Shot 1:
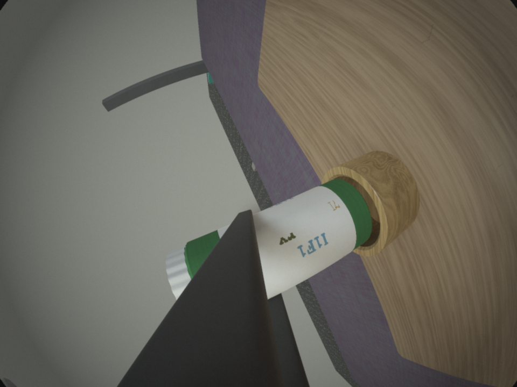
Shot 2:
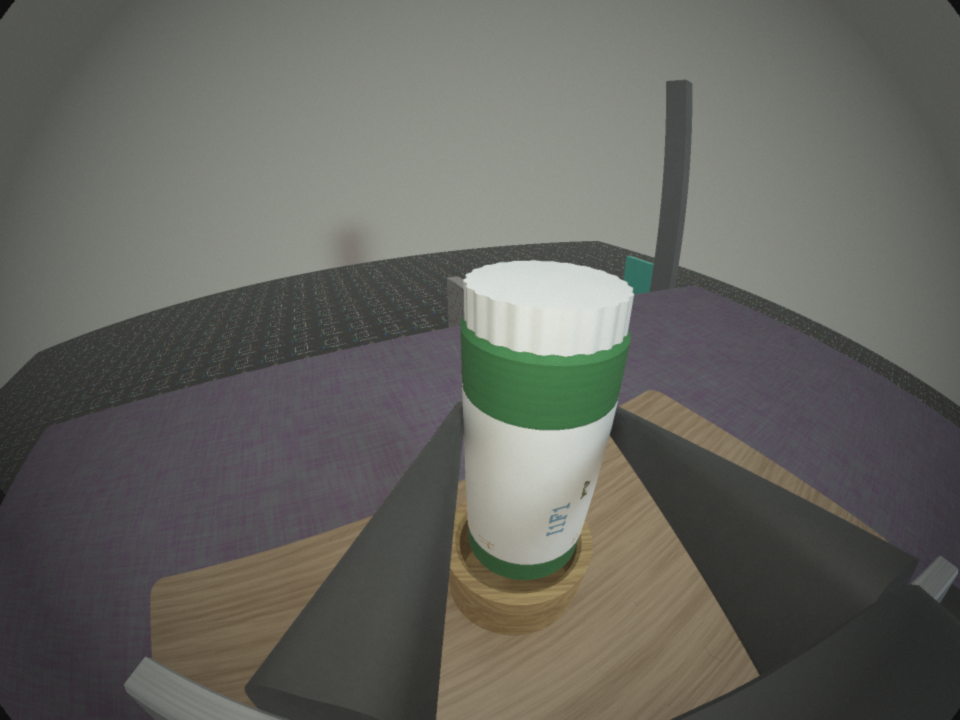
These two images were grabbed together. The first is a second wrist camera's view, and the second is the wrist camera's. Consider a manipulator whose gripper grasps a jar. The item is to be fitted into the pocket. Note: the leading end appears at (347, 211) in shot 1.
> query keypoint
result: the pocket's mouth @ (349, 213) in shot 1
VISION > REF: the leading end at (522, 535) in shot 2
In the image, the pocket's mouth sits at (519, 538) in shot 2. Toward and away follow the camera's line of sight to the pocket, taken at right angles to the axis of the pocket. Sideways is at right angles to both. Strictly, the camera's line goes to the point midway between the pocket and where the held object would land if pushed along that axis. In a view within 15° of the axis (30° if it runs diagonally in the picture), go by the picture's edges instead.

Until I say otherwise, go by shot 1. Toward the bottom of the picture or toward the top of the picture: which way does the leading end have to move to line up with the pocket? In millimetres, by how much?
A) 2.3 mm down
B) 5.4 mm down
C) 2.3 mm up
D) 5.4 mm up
A

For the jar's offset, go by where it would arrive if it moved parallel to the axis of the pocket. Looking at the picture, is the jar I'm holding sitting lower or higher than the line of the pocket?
higher
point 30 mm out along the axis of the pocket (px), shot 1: (317, 231)
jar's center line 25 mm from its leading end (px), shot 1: (321, 226)
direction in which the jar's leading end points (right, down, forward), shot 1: [0.90, -0.37, 0.22]
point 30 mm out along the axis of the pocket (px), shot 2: (524, 499)
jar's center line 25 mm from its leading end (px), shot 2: (527, 504)
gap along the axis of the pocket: 0.3 mm
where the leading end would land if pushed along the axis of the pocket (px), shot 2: (522, 535)
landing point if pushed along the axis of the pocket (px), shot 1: (347, 211)

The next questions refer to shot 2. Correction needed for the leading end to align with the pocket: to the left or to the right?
left

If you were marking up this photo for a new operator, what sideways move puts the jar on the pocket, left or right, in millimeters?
Left, 1.6 mm

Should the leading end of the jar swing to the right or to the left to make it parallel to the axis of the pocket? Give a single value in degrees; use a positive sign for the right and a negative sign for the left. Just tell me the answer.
0
